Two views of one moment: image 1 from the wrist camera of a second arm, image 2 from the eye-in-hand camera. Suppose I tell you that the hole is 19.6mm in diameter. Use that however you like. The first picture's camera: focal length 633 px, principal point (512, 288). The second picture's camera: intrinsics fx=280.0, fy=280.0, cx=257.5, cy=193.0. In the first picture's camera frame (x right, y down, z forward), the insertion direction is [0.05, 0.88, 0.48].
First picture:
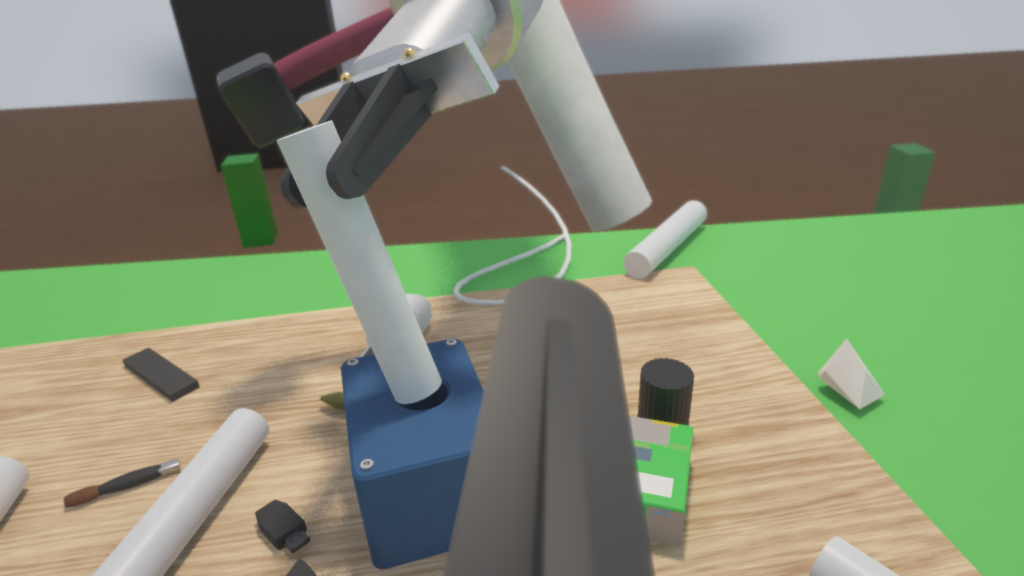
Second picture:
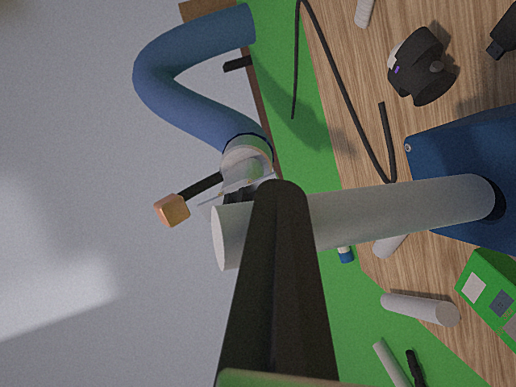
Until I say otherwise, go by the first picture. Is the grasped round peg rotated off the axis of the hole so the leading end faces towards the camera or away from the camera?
Towards

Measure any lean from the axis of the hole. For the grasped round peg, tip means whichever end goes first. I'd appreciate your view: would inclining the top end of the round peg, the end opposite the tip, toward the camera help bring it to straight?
Yes

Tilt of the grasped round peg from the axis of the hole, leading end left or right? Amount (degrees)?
Right, 14°

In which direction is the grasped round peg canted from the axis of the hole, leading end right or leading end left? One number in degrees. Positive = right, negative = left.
14

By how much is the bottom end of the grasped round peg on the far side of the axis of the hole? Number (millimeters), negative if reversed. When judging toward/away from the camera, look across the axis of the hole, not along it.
-1.5

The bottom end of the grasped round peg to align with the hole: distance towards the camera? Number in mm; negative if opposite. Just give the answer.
-1.5
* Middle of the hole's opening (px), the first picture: (423, 392)
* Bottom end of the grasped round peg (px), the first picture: (418, 389)
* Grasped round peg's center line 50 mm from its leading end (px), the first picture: (368, 275)
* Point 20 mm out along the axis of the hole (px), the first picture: (417, 350)
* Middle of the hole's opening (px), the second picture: (479, 199)
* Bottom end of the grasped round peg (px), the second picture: (469, 197)
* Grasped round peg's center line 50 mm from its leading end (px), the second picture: (368, 213)
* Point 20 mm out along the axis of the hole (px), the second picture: (435, 215)
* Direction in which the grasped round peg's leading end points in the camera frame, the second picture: [0.95, -0.11, 0.31]
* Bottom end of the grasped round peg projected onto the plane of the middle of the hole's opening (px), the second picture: (475, 194)
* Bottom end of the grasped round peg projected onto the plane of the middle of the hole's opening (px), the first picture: (419, 395)

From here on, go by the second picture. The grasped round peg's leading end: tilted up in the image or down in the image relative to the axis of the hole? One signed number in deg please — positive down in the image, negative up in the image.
8
